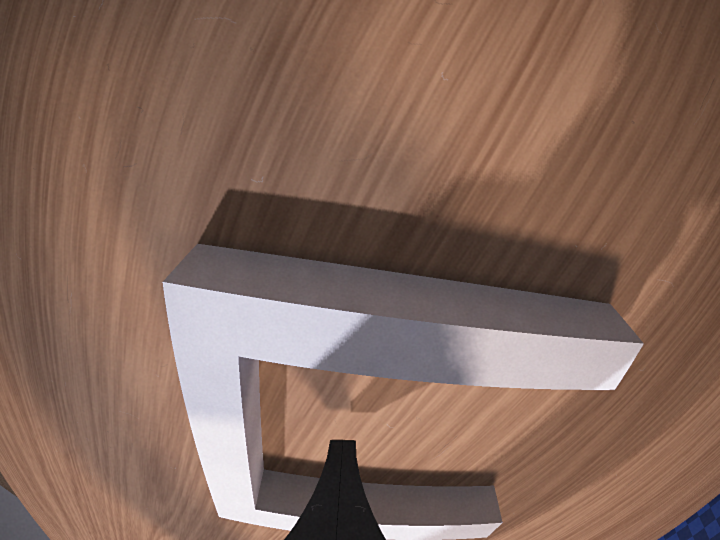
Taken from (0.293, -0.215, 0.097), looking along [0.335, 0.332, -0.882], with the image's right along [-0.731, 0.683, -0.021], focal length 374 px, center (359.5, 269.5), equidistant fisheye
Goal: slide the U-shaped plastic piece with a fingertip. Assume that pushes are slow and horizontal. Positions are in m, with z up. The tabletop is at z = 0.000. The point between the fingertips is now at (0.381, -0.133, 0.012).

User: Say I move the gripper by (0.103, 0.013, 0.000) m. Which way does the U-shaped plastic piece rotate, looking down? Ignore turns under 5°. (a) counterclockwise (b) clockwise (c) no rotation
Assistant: c
